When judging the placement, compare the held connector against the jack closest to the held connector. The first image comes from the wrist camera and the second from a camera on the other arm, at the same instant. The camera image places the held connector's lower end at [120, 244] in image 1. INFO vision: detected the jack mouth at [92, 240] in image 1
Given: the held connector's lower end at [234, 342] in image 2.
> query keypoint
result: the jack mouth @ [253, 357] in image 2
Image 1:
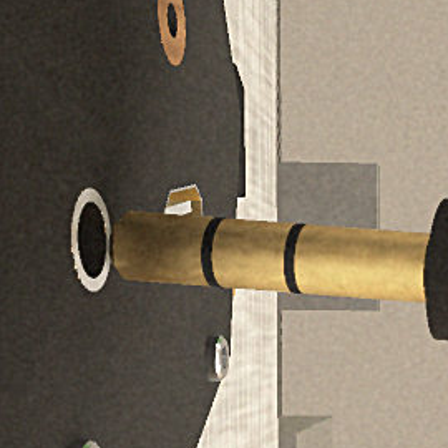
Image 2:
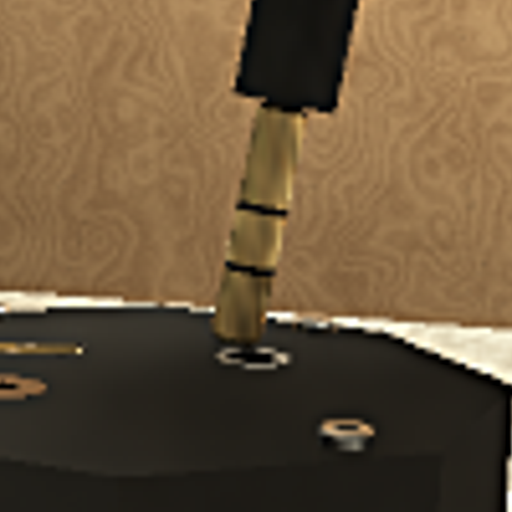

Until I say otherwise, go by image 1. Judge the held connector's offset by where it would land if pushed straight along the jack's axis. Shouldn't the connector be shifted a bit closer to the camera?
Yes
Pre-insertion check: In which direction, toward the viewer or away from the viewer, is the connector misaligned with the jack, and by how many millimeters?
Away from the viewer, 2.4 mm
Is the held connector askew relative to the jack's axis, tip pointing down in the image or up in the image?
Up
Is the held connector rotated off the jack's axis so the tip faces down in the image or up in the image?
Up
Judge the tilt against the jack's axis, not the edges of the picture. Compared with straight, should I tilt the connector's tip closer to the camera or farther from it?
Closer to the camera.
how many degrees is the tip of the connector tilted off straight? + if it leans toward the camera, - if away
-9°
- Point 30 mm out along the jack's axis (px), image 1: [429, 242]
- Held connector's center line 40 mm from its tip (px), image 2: [300, 24]
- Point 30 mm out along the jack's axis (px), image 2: [264, 114]
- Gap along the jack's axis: 1.7 mm
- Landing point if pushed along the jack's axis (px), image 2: [234, 355]
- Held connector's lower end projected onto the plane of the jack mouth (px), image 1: [102, 244]
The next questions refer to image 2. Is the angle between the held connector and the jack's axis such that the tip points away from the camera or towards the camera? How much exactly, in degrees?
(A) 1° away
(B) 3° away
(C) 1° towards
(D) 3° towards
D
